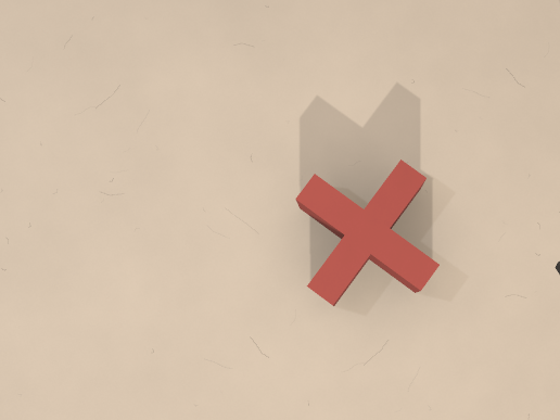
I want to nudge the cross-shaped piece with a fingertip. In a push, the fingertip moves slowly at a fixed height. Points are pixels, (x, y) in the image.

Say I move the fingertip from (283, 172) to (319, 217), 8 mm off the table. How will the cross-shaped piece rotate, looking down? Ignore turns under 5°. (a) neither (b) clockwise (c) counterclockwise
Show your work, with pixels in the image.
In the image, it goes mostly down.
The center of mass is at (366, 235).
The push's line passes left of the center of mass.
Pushing down, left of the center of mass, turns it counterclockwise.
Answer: c
